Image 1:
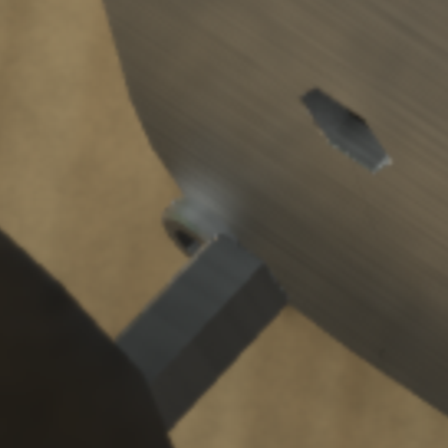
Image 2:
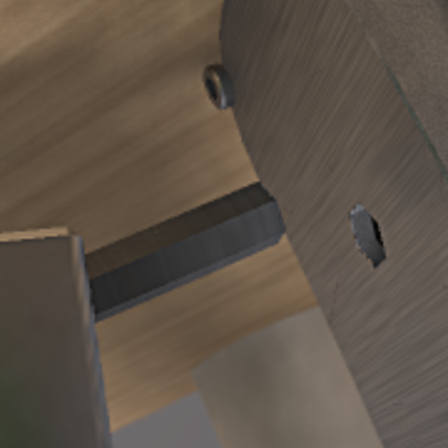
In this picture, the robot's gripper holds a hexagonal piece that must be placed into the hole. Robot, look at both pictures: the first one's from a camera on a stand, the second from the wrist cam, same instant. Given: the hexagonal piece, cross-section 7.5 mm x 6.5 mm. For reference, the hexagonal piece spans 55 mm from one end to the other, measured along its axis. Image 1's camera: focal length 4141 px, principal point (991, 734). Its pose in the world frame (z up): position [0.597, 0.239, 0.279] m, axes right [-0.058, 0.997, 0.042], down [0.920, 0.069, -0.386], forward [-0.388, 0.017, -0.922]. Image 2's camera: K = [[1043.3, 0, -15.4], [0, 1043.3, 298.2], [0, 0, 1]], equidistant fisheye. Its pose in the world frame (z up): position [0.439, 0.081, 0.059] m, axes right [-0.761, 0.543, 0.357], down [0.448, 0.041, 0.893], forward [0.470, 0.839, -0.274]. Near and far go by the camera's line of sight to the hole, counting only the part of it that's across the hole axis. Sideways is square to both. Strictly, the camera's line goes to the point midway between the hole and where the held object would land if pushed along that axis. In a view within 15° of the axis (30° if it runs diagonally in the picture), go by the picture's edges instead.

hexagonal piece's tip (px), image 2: (270, 211)
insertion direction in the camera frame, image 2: [0.93, -0.36, 0.05]
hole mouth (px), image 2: (367, 235)
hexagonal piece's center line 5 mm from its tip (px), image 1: (201, 321)
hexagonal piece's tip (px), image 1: (249, 270)
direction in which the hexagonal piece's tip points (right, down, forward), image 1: [0.58, -0.73, 0.37]
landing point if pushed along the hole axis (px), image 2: (345, 182)
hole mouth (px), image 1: (344, 130)
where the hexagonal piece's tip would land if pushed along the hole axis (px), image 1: (340, 170)
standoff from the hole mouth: 10 mm
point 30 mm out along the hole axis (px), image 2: (125, 333)

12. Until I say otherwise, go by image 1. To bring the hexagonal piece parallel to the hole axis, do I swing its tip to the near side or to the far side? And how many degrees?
near side, 2°
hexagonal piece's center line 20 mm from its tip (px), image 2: (107, 281)

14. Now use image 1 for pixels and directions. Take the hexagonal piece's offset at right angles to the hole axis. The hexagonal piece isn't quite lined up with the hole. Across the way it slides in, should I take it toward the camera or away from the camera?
toward

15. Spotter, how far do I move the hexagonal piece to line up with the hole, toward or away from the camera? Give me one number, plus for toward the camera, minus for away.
+6 mm
